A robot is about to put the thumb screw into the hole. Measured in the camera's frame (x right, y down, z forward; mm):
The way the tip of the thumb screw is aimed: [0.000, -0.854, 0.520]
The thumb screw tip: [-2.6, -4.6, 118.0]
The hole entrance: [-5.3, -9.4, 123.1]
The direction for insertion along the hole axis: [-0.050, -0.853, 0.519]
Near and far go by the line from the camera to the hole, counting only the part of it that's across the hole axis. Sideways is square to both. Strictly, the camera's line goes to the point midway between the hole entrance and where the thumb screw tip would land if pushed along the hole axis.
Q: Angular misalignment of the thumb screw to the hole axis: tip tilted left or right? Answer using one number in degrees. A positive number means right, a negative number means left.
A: 3
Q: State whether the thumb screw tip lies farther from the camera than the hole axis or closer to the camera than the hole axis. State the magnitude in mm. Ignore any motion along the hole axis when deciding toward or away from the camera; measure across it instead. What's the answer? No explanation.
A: Closer, 1.9 mm
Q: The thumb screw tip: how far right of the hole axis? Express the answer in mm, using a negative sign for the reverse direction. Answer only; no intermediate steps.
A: 2.3
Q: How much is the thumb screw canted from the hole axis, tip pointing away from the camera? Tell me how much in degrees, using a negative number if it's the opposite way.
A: 0
